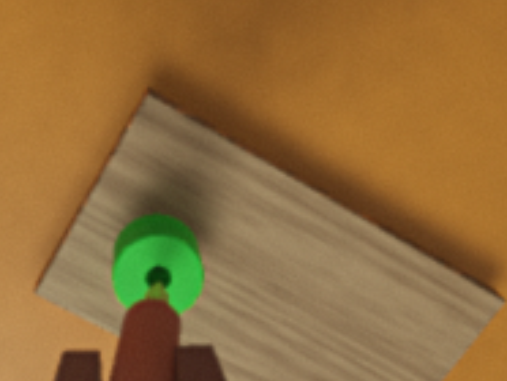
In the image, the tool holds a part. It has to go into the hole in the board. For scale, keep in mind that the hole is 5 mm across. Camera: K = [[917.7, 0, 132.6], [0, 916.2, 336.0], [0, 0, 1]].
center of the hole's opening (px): (158, 278)
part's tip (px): (158, 283)
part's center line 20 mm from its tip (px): (151, 328)
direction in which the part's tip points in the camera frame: [0.09, -0.42, 0.90]
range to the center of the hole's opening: 17.1 cm
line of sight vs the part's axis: 22°
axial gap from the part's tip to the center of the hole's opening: 2.3 mm
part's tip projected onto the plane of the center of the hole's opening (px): (158, 279)
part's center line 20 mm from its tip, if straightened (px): (163, 329)
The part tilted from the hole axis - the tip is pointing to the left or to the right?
right
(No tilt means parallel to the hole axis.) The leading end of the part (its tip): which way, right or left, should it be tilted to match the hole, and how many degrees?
Left, 6°
